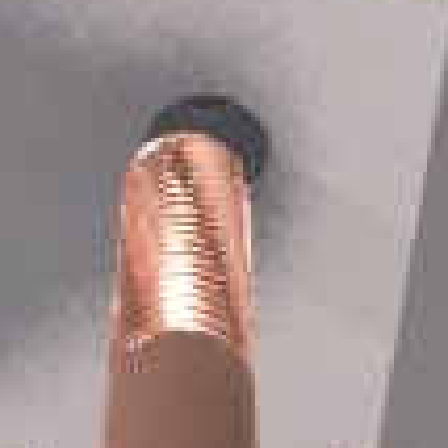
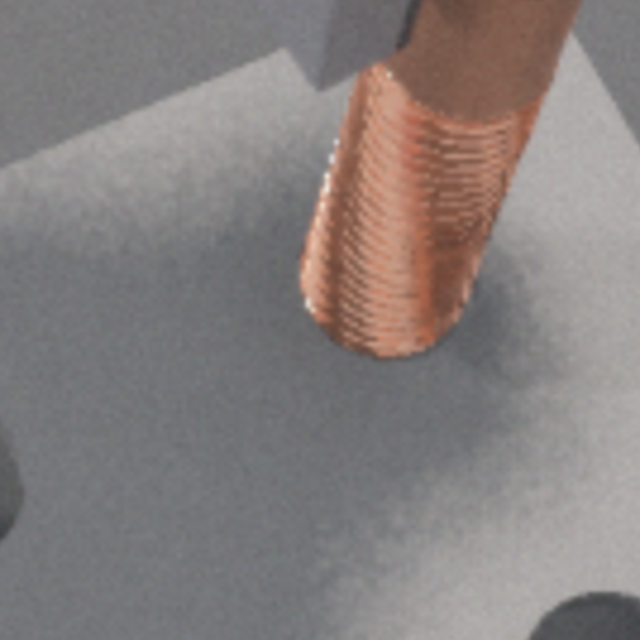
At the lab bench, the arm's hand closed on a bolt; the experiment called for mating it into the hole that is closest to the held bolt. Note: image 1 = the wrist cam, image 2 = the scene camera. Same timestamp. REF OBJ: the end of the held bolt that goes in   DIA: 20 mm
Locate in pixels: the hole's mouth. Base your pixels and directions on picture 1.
[207, 155]

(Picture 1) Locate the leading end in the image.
[186, 187]

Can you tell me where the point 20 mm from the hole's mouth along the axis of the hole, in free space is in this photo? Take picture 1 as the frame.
[207, 208]

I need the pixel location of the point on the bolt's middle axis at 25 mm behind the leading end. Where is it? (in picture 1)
[184, 257]

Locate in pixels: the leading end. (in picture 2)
[382, 282]

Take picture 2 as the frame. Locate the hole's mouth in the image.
[387, 277]

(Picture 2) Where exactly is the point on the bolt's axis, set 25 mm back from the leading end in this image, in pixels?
[413, 193]

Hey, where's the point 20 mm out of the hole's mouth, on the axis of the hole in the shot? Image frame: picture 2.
[411, 207]

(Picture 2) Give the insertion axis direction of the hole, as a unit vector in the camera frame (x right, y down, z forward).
[-0.13, 0.45, 0.88]

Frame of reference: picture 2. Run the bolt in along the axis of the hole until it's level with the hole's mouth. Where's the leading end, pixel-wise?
[373, 307]

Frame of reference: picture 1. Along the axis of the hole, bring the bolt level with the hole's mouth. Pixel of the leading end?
[186, 168]

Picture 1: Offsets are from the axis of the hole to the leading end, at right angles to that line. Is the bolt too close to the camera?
No.

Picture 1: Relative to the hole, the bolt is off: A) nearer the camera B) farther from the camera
B

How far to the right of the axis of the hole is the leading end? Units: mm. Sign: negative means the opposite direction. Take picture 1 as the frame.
-3

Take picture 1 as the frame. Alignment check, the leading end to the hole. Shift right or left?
right

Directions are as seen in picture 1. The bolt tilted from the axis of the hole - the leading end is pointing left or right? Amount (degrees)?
0°
